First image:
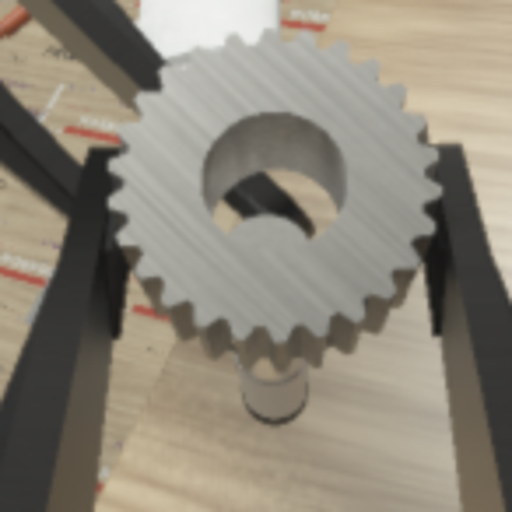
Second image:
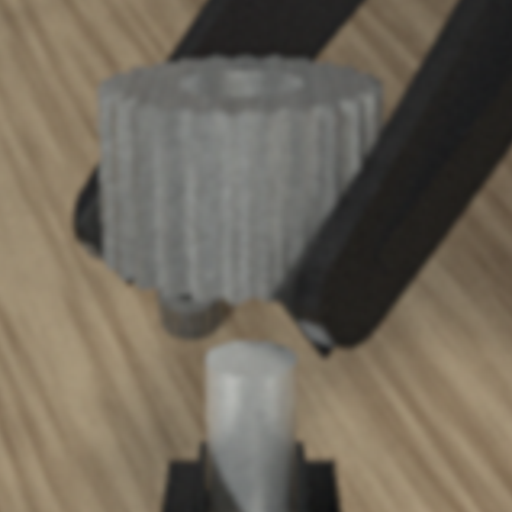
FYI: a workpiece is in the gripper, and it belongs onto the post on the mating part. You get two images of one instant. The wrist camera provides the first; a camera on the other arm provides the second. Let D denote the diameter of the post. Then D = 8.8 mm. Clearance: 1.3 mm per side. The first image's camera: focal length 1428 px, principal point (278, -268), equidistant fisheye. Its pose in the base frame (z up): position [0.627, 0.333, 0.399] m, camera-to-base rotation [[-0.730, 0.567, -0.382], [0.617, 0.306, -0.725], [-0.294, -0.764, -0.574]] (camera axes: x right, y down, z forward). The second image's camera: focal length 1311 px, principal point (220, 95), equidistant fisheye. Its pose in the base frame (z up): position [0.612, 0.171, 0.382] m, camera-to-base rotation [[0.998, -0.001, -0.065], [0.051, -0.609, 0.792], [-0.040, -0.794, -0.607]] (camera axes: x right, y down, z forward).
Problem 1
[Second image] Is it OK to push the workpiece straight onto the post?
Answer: Yes. It's lined up and straight, so guide it straight on.
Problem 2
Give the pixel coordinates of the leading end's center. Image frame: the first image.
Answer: (276, 230)
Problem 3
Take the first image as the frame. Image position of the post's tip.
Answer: (266, 259)
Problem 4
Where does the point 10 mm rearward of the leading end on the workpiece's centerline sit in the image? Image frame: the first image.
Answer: (275, 201)
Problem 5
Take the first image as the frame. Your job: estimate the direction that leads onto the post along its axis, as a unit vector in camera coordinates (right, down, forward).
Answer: [0.01, 0.56, 0.83]
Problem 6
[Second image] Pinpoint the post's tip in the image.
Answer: (251, 358)
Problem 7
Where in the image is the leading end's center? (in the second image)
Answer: (241, 253)
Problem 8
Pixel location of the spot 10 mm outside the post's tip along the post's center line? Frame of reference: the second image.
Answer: (250, 260)
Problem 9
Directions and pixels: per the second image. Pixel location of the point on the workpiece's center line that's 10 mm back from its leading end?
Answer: (241, 150)
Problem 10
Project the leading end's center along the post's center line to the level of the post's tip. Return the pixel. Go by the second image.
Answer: (242, 356)
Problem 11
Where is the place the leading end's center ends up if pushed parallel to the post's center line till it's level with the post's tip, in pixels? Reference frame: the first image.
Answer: (276, 257)
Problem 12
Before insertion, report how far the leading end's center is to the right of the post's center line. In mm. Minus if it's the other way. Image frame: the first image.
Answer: 1
